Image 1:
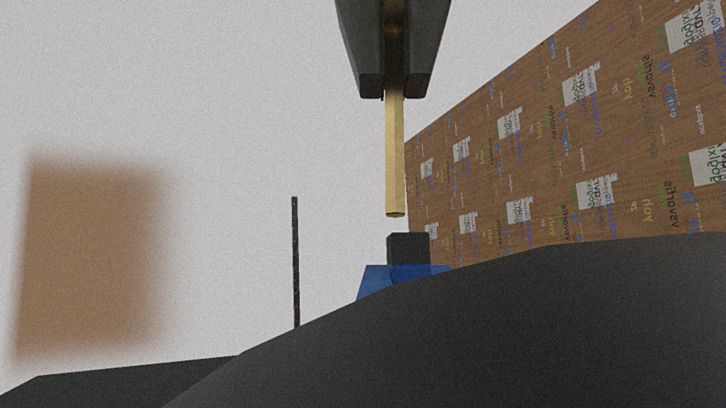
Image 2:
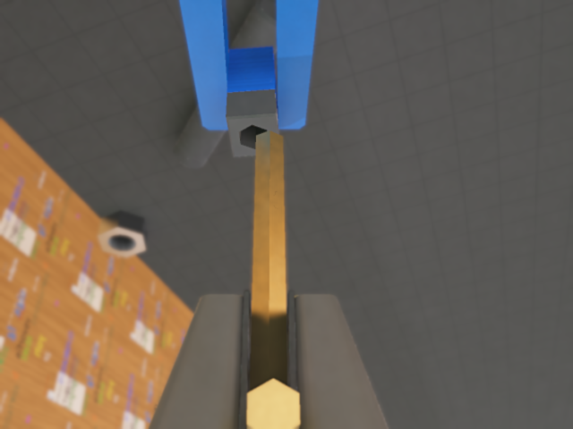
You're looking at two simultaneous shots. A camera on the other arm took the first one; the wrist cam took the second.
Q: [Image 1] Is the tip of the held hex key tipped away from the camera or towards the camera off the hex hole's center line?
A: Towards

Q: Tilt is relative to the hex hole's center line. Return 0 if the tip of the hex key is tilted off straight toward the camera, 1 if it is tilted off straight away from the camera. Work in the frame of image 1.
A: 0

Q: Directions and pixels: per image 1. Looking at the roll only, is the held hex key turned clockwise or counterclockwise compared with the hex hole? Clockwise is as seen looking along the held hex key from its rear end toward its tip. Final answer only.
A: Clockwise

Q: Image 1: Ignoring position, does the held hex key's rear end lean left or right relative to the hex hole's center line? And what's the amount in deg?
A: 1.1° right

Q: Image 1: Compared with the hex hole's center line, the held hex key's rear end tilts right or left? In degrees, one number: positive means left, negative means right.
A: -1.1

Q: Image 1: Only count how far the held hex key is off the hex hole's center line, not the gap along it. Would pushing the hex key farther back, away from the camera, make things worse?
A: No

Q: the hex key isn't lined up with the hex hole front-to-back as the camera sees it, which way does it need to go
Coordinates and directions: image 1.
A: back, away from the camera
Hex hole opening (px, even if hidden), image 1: [406, 234]
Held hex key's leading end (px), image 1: [395, 215]
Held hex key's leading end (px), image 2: [269, 140]
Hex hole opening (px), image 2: [253, 137]
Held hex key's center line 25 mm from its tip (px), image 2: [268, 251]
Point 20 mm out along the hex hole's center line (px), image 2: [254, 212]
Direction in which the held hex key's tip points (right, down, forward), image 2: [-0.02, -0.81, 0.59]
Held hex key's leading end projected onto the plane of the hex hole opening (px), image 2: [268, 124]
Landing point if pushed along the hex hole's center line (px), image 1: [395, 233]

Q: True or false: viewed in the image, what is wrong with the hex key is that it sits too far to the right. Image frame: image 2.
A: True

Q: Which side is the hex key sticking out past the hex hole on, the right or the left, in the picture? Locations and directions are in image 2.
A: right
